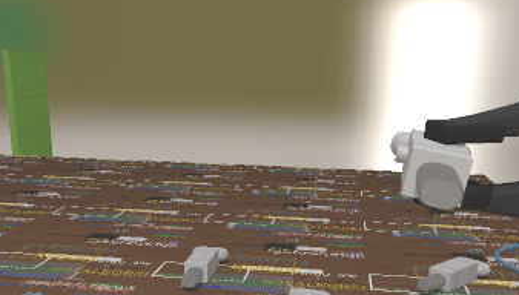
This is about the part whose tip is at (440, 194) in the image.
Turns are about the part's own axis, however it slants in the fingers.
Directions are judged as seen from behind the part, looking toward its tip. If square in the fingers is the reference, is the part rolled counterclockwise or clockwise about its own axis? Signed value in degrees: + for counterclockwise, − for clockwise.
5
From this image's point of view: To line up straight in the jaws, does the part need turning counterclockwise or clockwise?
counterclockwise
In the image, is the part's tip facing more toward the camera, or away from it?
toward
